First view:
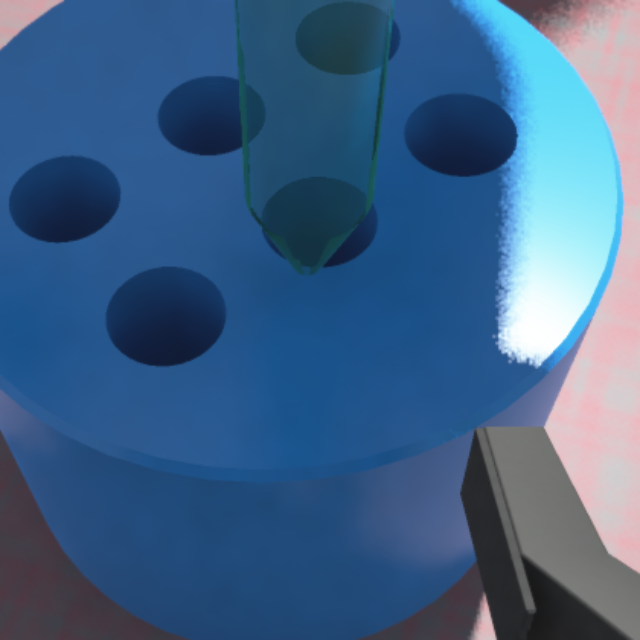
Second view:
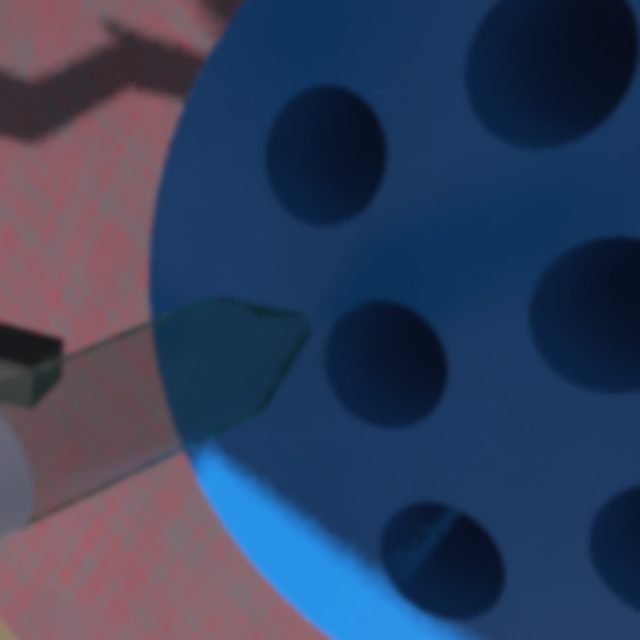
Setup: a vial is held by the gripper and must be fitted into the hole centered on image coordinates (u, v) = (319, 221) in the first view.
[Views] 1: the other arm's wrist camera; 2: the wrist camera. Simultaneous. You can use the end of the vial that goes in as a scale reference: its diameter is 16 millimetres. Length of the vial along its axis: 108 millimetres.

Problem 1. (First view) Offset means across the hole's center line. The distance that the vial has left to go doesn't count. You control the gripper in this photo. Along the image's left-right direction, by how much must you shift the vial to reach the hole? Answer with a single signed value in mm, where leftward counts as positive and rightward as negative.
-1.5 mm

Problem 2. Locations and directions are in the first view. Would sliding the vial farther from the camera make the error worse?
No

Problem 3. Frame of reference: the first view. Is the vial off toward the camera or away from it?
toward

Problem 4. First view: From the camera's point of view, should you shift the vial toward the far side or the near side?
The far side
